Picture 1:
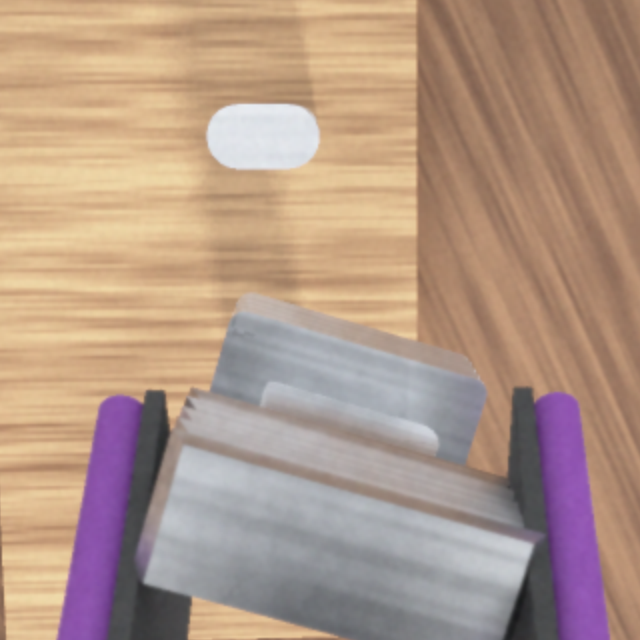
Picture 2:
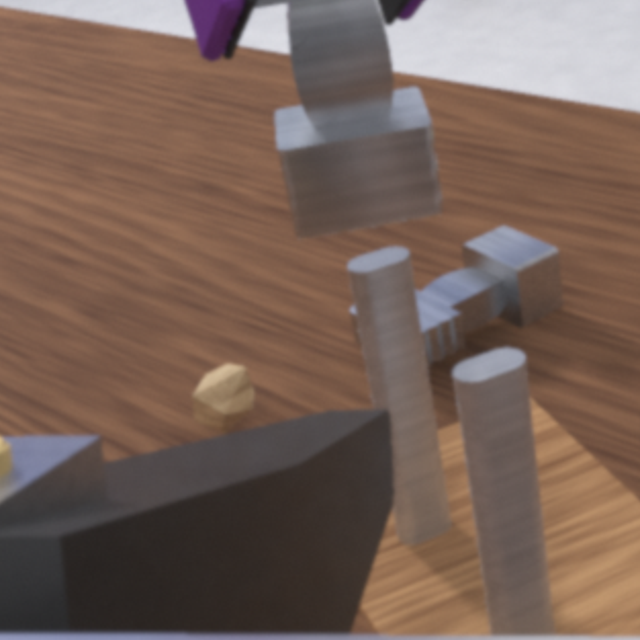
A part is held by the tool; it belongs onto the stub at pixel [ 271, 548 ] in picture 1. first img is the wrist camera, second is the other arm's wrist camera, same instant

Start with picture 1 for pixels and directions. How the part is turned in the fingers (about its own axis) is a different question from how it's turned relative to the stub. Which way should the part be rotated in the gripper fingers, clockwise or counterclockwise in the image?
Counterclockwise
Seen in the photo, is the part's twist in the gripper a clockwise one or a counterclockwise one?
It's a clockwise twist.
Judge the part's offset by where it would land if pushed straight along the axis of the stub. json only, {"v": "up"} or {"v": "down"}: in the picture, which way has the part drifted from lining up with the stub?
{"v": "up"}
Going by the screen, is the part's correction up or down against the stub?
The correction is down on the screen.
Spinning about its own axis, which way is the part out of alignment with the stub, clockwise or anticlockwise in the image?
It's out clockwise.
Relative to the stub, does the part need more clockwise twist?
No.
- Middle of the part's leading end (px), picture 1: (331, 413)
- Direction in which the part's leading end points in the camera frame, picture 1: [-0.06, -0.18, 0.98]
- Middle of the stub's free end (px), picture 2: (378, 259)
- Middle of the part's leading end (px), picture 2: (365, 204)
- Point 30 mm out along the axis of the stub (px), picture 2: (349, 91)
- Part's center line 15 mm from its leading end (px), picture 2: (349, 110)
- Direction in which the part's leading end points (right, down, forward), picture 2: [0.12, 0.84, 0.53]
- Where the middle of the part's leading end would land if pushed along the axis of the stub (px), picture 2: (384, 311)
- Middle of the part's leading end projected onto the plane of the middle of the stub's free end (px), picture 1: (330, 379)
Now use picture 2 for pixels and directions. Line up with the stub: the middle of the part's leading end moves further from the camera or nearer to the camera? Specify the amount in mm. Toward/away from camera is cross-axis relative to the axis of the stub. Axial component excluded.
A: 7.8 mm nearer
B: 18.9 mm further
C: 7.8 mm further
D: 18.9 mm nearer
B
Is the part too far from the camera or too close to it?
Too close to the camera, by 18.9 mm.
